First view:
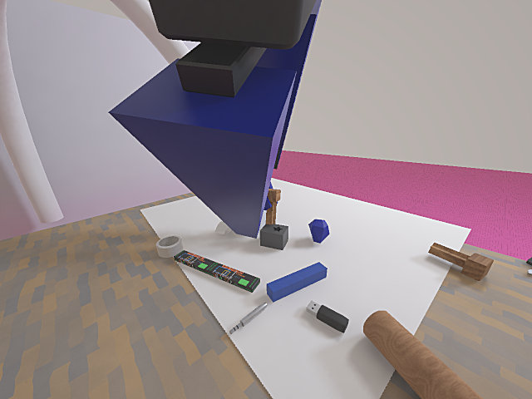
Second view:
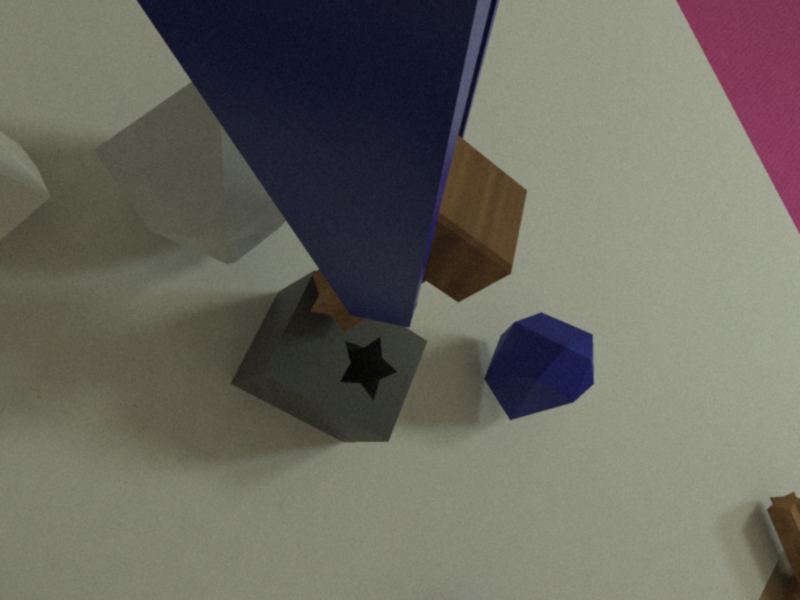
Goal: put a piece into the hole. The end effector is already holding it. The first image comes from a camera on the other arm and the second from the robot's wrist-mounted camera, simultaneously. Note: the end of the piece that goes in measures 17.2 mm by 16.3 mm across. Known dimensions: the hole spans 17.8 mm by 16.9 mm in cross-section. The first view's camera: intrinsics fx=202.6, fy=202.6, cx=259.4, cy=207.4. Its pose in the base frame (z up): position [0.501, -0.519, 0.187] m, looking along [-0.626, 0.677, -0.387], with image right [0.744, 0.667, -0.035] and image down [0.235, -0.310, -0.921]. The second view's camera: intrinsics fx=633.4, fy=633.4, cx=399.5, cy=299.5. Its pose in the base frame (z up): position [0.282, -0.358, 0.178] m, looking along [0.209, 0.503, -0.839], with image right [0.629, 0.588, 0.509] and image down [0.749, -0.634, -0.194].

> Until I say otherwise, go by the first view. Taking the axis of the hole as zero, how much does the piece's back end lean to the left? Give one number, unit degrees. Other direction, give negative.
-4

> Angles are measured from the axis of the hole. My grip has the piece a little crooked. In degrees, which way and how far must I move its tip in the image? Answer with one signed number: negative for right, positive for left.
-4°

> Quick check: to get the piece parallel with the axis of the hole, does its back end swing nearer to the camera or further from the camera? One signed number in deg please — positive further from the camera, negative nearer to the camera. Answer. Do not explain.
-11

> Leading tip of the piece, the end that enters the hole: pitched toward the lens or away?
Toward the lens

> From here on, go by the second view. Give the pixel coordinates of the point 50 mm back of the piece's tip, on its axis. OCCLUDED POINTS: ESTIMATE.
(456, 214)

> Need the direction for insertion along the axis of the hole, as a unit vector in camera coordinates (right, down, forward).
[-0.51, 0.19, 0.84]

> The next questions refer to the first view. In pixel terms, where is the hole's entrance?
(277, 229)

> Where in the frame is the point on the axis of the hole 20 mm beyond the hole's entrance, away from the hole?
(277, 217)

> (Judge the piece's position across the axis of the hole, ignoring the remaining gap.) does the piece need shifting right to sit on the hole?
yes

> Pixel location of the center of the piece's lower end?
(270, 223)

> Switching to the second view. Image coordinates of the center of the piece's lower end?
(335, 300)

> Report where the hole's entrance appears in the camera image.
(367, 366)

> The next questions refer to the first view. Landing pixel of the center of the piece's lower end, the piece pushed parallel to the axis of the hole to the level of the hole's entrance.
(270, 224)

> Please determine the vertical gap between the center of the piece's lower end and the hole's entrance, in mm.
2 mm

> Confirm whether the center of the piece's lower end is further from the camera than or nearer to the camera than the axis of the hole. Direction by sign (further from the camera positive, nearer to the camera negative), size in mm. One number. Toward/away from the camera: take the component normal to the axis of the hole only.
16

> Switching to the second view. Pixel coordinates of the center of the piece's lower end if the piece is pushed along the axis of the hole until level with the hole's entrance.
(332, 301)

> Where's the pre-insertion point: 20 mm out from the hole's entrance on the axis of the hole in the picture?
(406, 357)

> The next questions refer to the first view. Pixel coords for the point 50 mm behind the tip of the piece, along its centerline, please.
(271, 194)
